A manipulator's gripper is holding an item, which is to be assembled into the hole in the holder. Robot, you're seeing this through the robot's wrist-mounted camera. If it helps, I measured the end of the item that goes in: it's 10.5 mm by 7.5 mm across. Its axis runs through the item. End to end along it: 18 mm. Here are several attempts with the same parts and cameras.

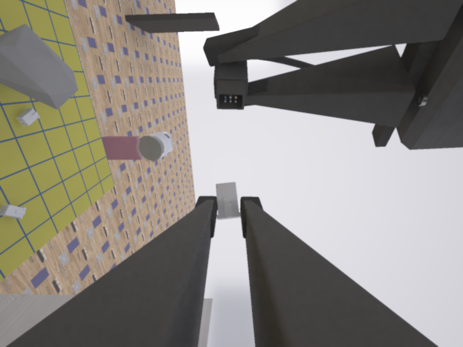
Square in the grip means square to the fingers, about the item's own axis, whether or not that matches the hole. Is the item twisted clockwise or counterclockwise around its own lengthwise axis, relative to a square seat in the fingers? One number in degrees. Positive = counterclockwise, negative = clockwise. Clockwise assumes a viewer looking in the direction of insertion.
3.5
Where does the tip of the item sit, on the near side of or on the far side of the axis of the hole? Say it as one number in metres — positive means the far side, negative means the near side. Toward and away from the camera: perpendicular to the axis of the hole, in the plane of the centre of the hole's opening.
0.0310
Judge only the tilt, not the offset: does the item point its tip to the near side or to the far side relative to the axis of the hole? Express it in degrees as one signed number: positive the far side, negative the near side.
-12.7
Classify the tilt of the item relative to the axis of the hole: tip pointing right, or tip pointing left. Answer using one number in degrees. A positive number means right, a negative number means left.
-6.5
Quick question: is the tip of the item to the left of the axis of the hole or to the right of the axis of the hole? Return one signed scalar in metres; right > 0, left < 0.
-0.0014
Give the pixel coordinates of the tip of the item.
(226, 184)
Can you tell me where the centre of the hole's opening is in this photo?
(230, 101)
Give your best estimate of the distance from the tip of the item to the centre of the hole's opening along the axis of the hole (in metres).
0.0281 m

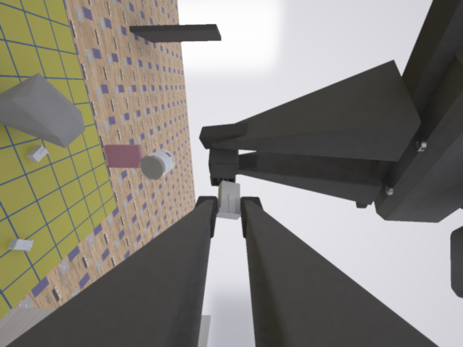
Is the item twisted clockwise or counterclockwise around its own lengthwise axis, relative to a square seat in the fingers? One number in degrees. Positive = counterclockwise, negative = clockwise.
-17.7
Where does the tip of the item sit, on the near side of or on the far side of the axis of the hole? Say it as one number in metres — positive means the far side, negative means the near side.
0.0024
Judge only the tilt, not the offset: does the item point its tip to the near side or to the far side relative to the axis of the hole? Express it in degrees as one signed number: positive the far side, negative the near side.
1.2
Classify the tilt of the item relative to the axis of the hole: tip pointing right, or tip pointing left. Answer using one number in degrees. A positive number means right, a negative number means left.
0.0
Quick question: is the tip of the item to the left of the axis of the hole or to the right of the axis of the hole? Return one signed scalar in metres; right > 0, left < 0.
0.0034
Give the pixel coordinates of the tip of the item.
(229, 185)
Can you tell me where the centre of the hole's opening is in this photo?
(223, 182)
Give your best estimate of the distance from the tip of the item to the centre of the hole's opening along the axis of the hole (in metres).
0.0002 m

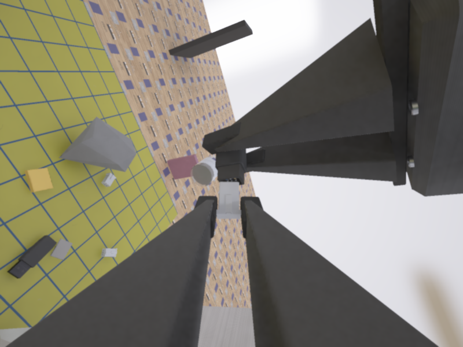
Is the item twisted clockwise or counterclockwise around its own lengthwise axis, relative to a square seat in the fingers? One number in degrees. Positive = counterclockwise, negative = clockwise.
0.0
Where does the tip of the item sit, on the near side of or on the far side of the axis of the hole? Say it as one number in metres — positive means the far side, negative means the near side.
-0.0041
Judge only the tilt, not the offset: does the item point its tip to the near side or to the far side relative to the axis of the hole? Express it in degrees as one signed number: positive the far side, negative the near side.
0.0
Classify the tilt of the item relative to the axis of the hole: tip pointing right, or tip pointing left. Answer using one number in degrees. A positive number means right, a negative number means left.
0.0
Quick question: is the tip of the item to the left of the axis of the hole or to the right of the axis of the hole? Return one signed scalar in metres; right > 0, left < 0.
-0.0011
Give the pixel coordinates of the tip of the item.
(229, 184)
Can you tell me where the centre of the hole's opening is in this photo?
(231, 182)
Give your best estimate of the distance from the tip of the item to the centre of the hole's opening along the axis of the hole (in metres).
0.0037 m

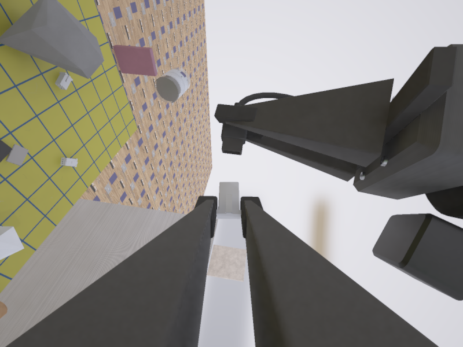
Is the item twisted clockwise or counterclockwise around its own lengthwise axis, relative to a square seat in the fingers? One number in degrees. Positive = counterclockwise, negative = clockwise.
0.0
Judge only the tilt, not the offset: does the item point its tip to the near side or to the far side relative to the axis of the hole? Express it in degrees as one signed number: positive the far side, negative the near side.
22.1
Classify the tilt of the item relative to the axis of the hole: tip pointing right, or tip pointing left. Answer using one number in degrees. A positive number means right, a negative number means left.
-5.8
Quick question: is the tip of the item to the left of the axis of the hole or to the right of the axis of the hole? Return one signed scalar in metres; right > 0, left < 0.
0.0010
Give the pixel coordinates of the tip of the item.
(229, 184)
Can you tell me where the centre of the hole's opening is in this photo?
(231, 152)
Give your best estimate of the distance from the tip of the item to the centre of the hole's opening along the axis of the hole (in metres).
0.0236 m

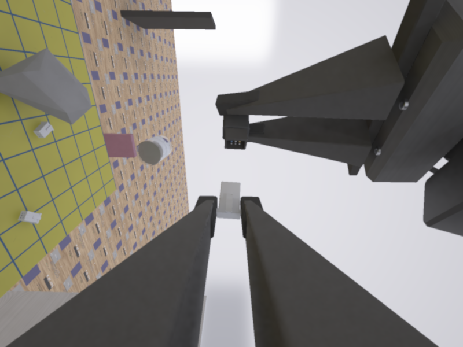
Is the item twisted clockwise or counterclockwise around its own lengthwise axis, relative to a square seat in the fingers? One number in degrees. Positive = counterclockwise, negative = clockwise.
-0.1
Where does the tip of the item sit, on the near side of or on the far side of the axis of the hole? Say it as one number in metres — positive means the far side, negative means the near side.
0.0003
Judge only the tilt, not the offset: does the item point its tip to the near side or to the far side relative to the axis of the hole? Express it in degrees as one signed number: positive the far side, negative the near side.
3.6
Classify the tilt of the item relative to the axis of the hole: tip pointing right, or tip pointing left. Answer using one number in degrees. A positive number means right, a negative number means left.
3.0
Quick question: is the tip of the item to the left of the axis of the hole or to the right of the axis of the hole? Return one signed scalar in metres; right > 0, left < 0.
-0.0026
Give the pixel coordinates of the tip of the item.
(230, 185)
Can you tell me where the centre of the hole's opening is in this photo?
(235, 144)
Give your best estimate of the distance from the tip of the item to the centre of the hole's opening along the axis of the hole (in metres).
0.0274 m

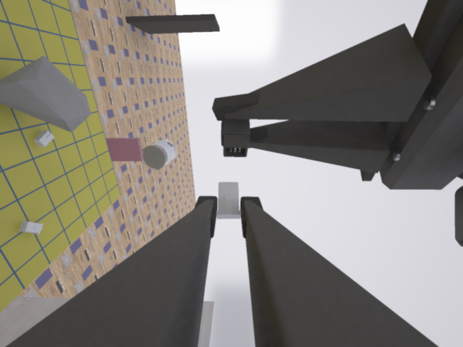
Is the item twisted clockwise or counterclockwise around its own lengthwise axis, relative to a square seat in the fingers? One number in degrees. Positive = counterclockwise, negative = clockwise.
0.0
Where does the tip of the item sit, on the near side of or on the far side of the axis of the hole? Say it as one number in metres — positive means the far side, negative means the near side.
0.0066
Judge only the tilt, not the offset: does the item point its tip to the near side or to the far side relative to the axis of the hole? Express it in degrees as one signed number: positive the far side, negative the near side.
-2.1
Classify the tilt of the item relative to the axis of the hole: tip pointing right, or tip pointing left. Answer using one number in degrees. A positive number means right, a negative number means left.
-1.3
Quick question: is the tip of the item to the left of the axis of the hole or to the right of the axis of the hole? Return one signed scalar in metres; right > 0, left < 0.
-0.0036
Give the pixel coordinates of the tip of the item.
(228, 184)
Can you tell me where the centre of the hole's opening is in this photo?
(235, 152)
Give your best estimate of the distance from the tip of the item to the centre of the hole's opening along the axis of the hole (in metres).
0.0169 m

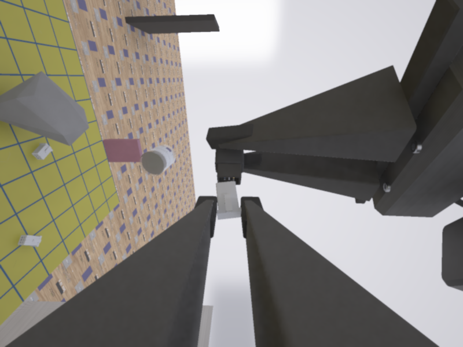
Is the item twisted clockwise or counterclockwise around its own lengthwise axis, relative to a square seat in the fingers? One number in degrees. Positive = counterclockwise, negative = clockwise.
0.3
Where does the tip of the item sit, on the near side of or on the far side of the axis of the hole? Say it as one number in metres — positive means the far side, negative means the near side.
-0.0018
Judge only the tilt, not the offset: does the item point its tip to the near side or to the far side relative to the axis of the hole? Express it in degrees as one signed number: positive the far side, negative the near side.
4.8
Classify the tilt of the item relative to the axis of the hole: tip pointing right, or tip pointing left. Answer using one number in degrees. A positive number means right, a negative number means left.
-7.4
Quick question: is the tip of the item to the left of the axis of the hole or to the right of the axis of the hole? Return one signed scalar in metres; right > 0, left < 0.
-0.0020
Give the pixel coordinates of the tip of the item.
(225, 185)
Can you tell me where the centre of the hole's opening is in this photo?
(229, 181)
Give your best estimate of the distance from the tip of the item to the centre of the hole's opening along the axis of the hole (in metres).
0.0036 m

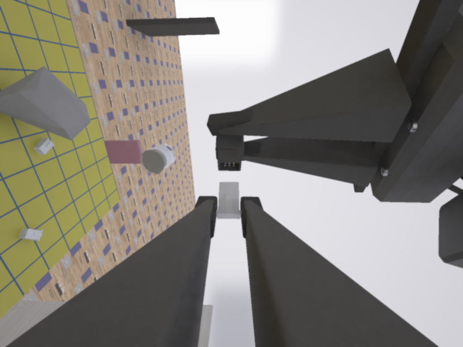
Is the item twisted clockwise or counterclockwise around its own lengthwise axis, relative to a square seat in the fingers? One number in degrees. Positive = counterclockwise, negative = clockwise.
0.0
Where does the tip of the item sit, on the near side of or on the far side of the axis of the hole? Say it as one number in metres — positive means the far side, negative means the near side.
0.0000
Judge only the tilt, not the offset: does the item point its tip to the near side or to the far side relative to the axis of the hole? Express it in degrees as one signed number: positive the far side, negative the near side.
0.0
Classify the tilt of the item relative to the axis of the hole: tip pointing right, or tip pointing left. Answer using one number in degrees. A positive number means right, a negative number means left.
0.0
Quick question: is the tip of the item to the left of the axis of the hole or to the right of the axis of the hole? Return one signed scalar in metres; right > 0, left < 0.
0.0000
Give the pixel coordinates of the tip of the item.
(229, 184)
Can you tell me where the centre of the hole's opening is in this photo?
(229, 166)
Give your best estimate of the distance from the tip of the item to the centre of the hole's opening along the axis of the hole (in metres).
0.0117 m
